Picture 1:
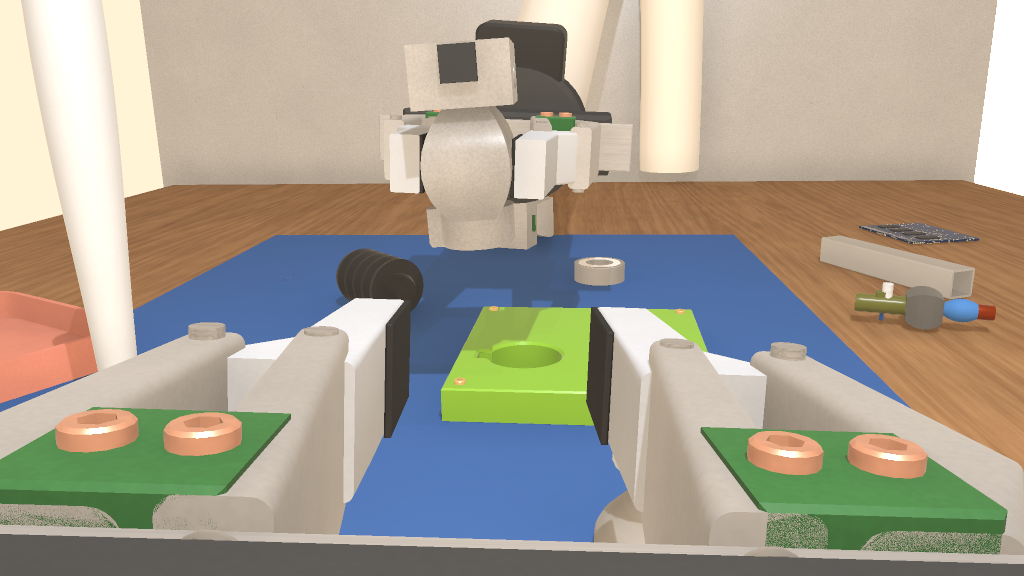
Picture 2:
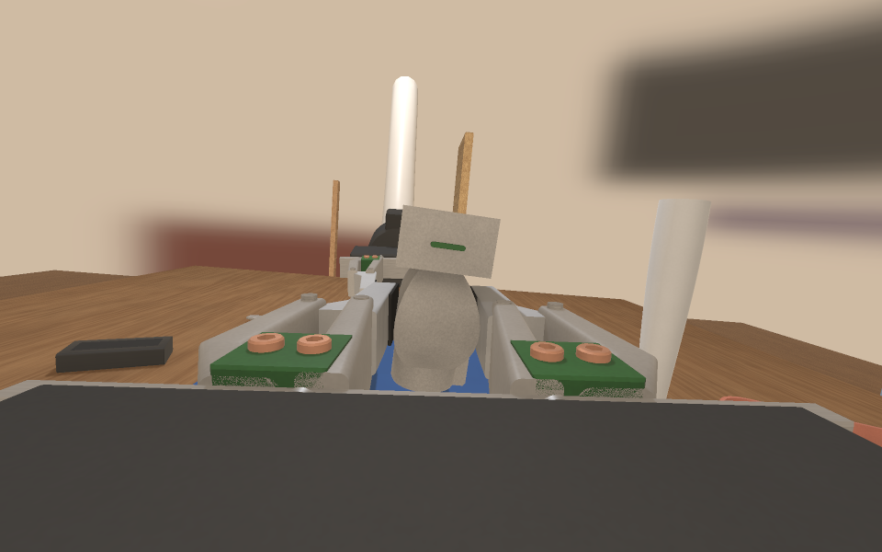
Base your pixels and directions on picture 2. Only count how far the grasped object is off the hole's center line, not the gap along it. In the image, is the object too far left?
No

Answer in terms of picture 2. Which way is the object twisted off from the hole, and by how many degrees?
Counterclockwise, 4°

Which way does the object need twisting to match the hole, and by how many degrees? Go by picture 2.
Clockwise, 4°

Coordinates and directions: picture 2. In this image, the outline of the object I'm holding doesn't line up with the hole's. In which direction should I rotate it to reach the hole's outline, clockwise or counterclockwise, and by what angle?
Clockwise, 4°.

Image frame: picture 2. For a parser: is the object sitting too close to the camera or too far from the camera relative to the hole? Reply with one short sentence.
It is too far from the camera.

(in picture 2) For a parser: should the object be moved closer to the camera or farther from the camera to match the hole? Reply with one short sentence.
It should be moved closer to the camera.

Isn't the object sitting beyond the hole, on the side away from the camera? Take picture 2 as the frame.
Yes

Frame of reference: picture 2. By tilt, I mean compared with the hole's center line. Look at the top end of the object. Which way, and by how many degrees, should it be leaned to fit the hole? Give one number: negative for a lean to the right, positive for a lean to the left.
+3°
